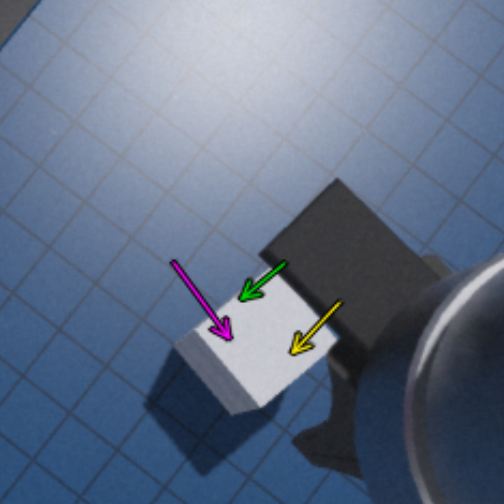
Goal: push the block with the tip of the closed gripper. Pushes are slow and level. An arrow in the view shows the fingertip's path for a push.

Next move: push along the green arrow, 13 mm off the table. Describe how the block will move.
It slides, and turns counterclockwise by about 15° (seen from above).
